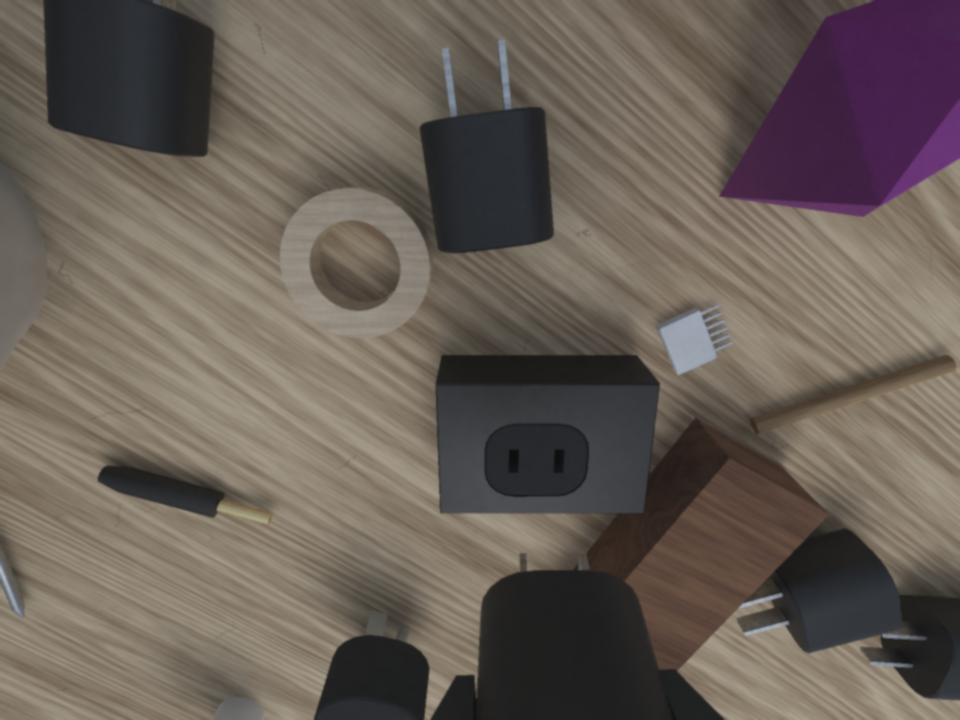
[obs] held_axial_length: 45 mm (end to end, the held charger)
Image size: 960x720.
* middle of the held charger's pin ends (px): [552, 562]
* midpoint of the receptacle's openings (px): [536, 461]
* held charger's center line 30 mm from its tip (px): [567, 699]
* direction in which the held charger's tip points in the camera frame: [0.04, -0.40, 0.91]
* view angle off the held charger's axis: 45°
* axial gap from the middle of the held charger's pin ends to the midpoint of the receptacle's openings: 38 mm
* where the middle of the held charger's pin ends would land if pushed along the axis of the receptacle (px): [535, 469]
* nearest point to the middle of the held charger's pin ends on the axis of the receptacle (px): [552, 553]
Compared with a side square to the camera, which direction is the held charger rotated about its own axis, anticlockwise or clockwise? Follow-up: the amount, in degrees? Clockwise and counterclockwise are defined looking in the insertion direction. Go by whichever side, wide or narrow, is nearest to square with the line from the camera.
clockwise, 6°
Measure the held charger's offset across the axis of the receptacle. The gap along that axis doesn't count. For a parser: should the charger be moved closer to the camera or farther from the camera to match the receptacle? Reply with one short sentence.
It should be moved closer to the camera.
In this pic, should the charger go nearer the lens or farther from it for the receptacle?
Nearer
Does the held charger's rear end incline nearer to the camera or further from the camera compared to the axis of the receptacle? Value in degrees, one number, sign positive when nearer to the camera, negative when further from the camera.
-3
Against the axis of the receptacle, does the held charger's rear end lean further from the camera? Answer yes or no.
yes
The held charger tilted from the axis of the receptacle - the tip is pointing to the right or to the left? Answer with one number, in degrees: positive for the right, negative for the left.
3
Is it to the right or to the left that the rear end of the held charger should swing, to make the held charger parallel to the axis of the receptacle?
right
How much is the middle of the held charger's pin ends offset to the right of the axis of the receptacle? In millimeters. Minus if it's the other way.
0
